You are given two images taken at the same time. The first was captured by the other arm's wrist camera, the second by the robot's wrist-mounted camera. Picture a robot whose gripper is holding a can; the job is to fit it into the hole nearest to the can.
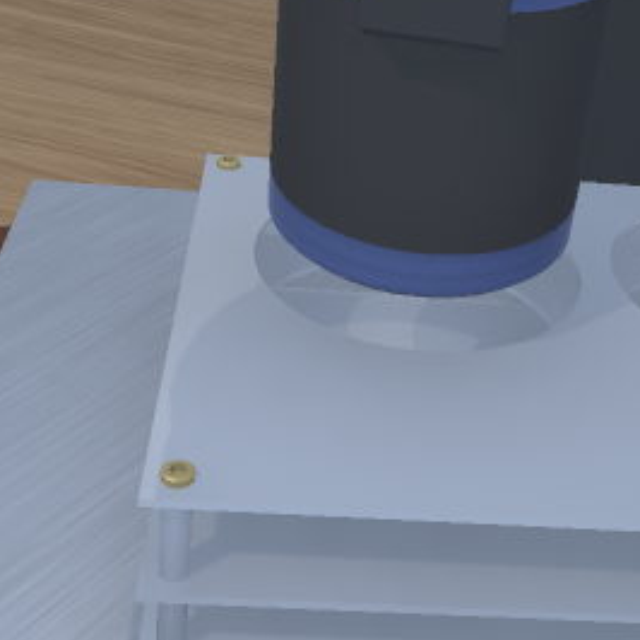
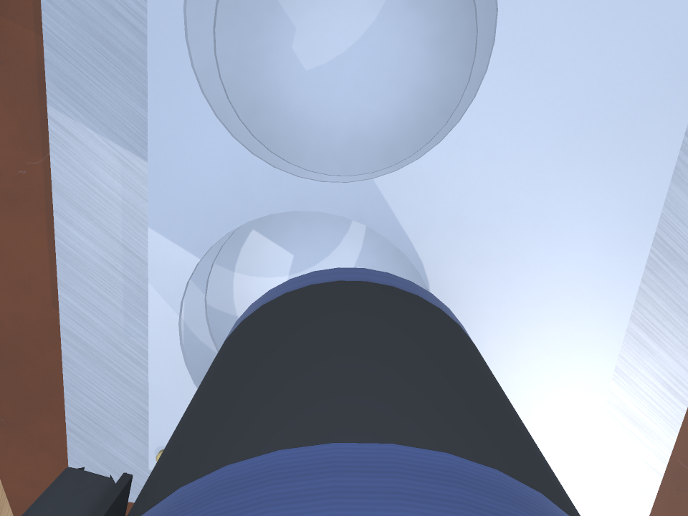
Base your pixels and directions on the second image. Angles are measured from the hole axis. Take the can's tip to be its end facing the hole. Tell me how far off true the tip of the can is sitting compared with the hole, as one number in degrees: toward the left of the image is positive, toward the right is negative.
4°

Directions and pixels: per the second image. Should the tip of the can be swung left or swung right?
It should be swung right.

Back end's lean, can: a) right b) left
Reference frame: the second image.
a

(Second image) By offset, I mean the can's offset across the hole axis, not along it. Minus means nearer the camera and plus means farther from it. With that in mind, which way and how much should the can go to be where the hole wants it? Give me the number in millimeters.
-1 mm

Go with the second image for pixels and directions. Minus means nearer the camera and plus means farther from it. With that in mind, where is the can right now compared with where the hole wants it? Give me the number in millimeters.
+1 mm

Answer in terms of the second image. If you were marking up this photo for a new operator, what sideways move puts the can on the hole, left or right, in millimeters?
Left, 12 mm

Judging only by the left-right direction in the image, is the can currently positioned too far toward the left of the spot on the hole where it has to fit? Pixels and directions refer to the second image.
No
